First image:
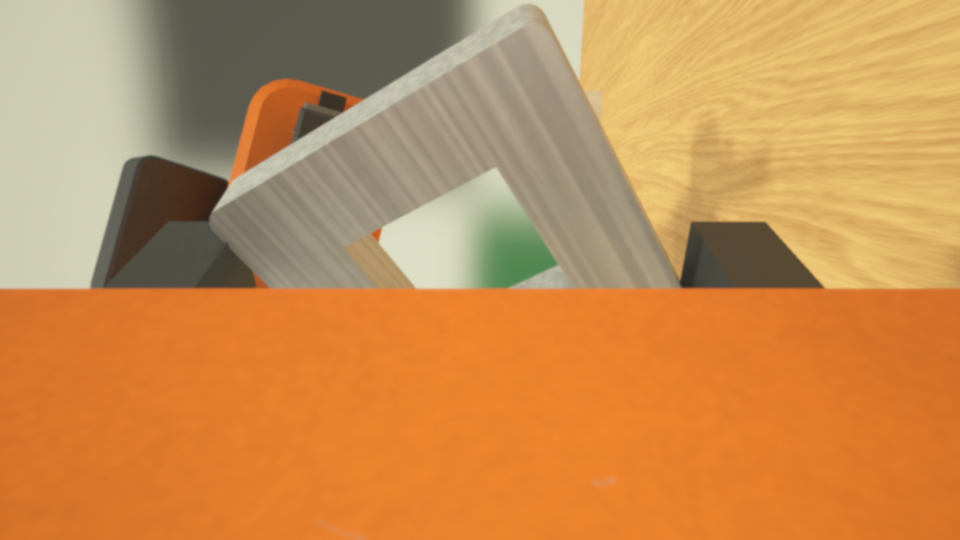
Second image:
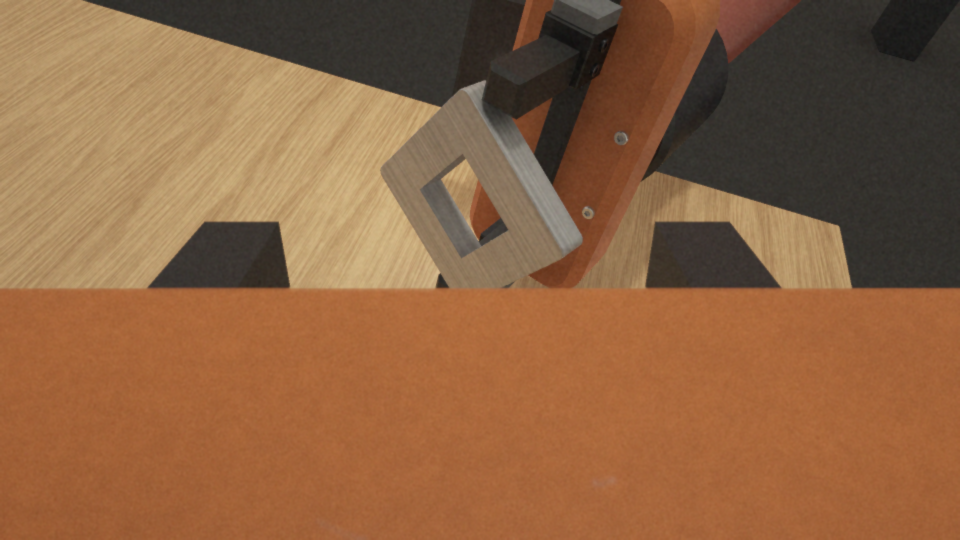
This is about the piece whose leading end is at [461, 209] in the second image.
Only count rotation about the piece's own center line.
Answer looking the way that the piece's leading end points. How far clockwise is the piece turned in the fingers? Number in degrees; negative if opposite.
-31

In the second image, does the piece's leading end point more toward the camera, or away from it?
toward
